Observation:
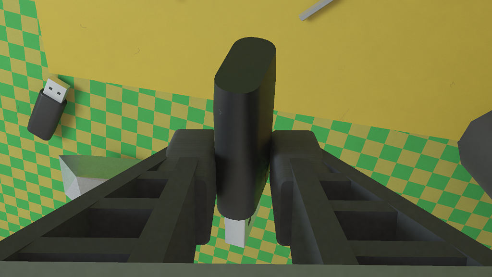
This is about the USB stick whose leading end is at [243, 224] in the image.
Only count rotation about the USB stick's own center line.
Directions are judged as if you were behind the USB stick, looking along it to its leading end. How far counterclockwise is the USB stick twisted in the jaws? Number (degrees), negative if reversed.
-17

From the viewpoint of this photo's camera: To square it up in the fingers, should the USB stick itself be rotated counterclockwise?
Yes

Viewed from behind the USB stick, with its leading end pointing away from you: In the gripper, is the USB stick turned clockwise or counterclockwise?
Clockwise

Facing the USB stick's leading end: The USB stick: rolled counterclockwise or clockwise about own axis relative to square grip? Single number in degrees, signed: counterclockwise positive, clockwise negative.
17

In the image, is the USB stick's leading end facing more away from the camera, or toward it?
Away
